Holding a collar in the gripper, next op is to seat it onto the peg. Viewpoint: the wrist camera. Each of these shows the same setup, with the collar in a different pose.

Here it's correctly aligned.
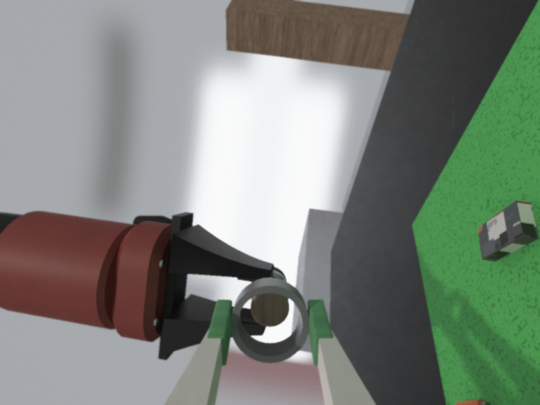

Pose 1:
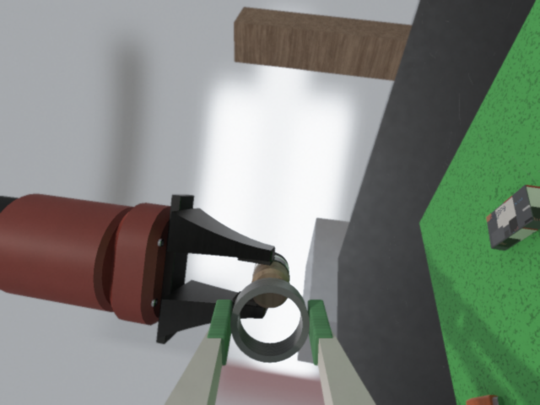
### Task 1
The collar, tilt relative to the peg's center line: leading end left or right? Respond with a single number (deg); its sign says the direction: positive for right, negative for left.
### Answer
-1

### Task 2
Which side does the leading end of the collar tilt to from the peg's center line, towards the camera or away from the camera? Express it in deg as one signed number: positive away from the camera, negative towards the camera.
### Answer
-2

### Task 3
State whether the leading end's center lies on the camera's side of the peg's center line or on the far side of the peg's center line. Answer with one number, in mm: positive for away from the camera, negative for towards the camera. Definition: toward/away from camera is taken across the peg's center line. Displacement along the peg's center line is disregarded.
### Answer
12.8

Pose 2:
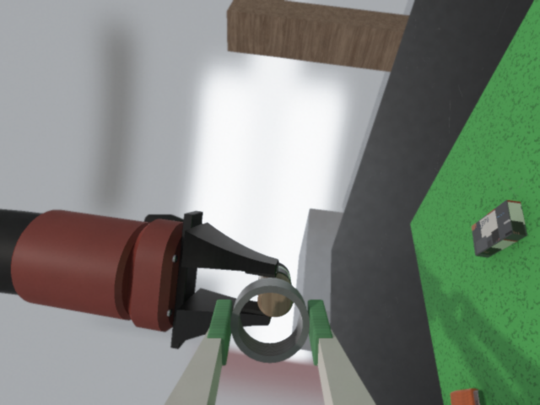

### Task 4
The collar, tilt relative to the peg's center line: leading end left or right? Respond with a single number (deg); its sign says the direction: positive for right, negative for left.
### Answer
0

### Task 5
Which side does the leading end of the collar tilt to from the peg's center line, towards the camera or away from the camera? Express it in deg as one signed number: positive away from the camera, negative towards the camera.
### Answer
0

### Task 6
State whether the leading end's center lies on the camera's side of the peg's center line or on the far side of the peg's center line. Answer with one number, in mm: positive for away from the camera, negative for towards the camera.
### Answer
-0.4
